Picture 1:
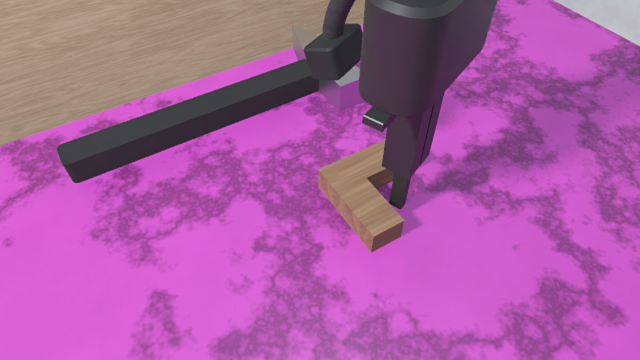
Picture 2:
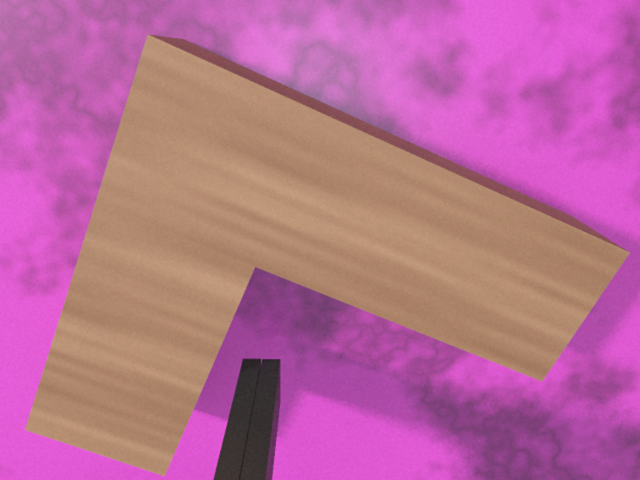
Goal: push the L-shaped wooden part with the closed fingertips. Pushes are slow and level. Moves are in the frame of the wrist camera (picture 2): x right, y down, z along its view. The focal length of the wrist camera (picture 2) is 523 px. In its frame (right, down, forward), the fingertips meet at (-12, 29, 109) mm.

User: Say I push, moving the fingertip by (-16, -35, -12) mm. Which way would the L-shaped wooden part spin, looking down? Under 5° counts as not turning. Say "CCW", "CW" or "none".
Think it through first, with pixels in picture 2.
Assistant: The push goes from (262, 378) to (168, 207).
In picture 2, it goes mostly up.
The center of mass is at (281, 254).
The push's line passes left of the center of mass.
Pushing up, left of the center of mass, turns it clockwise.
Answer: CW

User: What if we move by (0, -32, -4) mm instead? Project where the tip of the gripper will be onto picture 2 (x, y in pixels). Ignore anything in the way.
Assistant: (260, 222)

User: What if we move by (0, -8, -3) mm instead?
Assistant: (260, 345)
